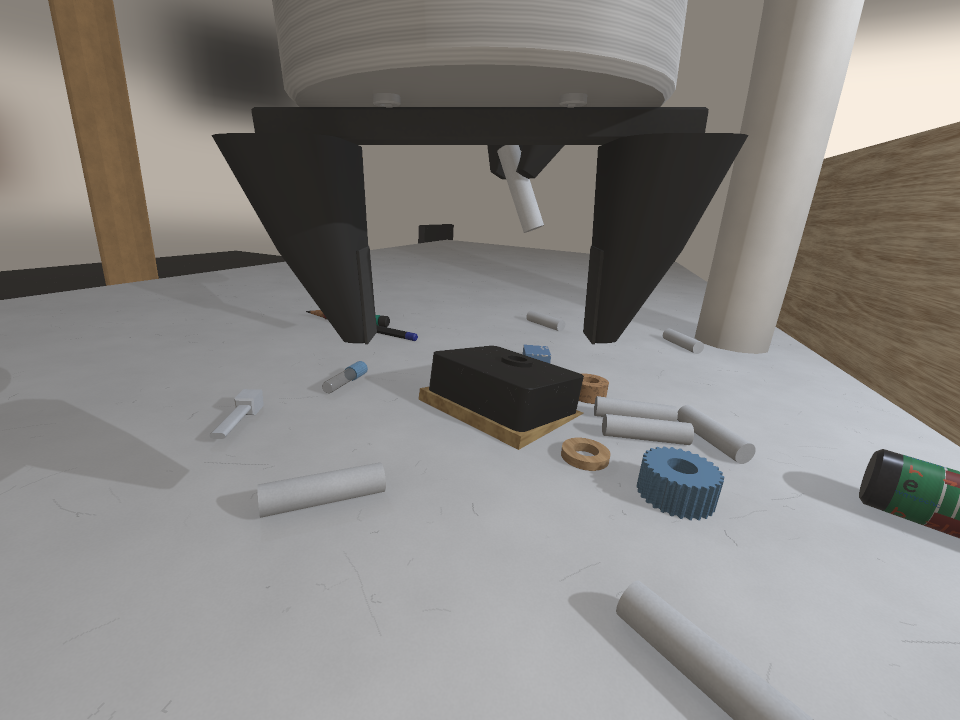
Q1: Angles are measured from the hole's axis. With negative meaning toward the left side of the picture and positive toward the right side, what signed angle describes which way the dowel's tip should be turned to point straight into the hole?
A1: -28°
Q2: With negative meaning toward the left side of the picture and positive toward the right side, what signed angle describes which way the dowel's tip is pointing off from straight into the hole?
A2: +28°
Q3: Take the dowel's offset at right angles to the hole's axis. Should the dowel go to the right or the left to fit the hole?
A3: It should go to the right.
